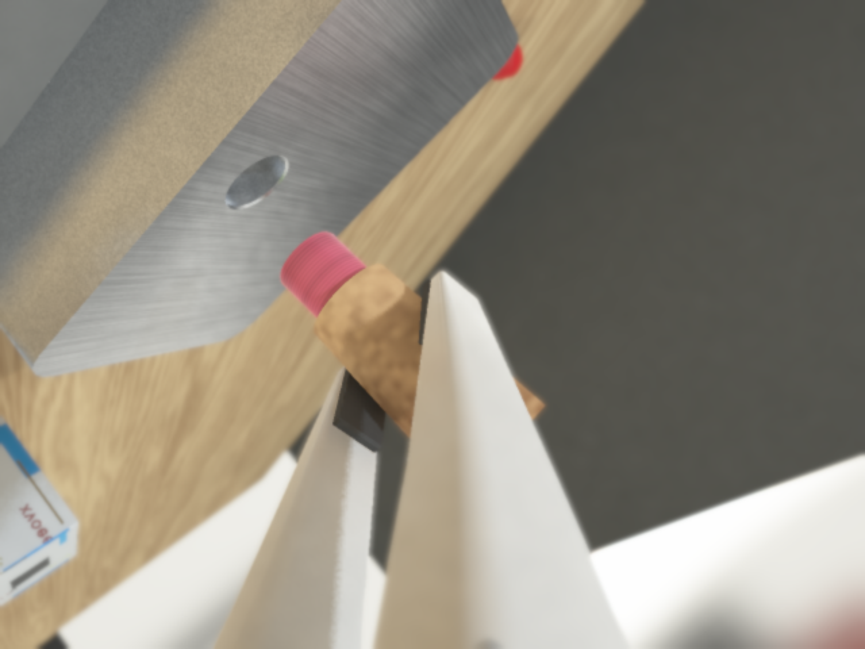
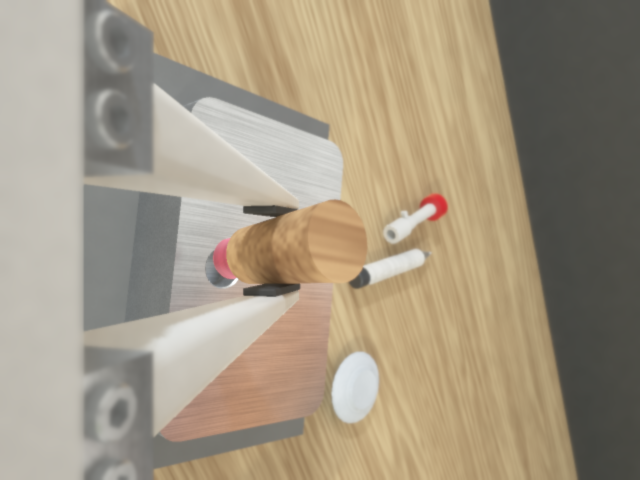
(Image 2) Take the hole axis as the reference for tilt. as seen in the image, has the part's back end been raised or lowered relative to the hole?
it's been raised.

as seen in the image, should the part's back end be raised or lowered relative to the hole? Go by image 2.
it should be lowered.

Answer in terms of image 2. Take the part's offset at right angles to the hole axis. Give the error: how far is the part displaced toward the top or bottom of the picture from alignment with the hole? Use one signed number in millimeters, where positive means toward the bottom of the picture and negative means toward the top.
-3.1 mm

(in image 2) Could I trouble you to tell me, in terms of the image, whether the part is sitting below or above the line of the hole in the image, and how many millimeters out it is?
Above, 3.1 mm

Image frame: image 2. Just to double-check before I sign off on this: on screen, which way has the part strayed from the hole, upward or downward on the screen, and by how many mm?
Upward, 3.1 mm

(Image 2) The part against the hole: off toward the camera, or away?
toward the camera

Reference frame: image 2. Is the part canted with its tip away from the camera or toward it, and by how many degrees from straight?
Tip away from the camera, 2°

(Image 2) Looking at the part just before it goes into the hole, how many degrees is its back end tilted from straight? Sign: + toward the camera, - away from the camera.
+2°

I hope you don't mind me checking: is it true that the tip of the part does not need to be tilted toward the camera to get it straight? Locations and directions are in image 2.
No
